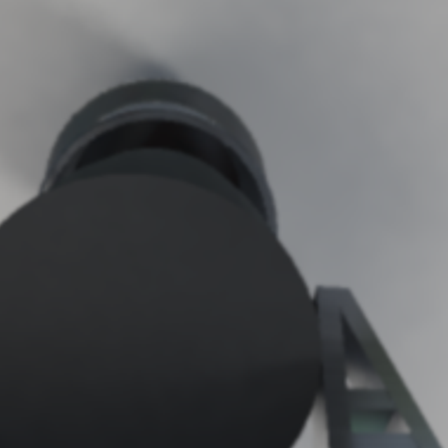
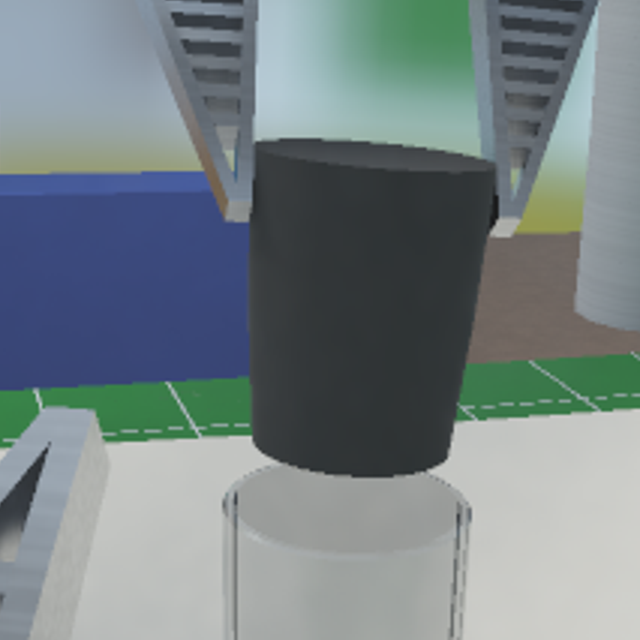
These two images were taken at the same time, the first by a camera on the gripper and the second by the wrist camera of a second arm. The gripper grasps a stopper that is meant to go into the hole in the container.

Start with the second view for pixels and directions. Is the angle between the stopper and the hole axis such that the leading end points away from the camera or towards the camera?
Towards
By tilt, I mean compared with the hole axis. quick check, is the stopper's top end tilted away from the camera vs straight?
yes
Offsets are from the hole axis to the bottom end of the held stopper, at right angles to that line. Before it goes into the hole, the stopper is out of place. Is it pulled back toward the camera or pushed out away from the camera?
Pushed out
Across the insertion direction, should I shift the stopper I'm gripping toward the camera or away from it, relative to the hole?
I should shift it toward the camera.
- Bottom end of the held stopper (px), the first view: (152, 252)
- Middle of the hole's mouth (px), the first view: (155, 233)
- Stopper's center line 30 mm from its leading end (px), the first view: (135, 343)
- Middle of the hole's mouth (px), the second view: (347, 502)
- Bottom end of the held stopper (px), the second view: (350, 443)
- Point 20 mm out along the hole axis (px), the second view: (354, 342)
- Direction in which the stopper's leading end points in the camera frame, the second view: [-0.11, 0.97, 0.20]
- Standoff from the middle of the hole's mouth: 0.0072 m
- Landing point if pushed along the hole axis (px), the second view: (348, 499)
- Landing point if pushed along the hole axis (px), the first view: (152, 241)
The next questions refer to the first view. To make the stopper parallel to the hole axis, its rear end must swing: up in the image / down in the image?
Up
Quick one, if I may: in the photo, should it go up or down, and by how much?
Up, 1.0 mm
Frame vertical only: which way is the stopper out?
Toward the bottom
